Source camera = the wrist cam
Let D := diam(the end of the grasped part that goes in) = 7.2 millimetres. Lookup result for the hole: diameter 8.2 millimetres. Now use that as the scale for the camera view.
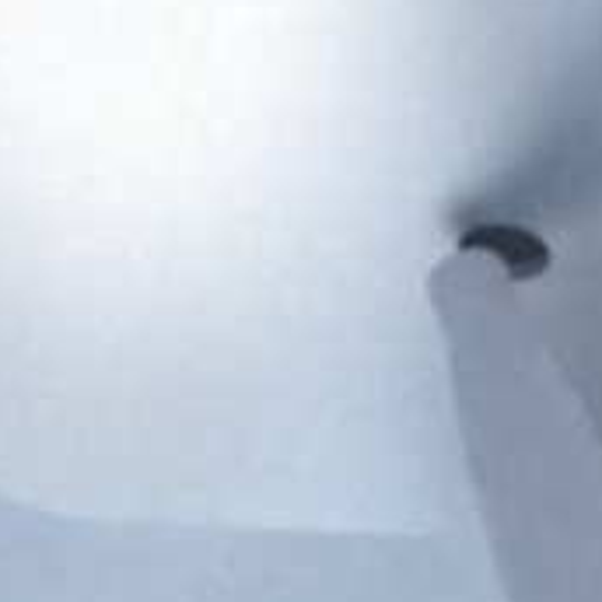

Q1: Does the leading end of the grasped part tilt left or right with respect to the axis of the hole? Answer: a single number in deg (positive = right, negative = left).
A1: -22

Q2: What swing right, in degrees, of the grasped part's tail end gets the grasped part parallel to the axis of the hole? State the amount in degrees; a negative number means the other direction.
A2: -22

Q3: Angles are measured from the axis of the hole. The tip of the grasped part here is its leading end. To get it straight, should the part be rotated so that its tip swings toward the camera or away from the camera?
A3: Toward the camera

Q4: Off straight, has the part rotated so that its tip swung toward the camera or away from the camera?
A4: Away from the camera
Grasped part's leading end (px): (464, 276)
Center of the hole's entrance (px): (504, 254)
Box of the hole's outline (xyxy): [456, 224, 551, 281]
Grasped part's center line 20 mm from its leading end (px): (539, 475)
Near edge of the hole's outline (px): (506, 225)
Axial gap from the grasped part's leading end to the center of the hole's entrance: 2.5 mm
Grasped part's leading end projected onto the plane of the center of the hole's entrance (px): (466, 251)
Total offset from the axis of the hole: 3.2 mm
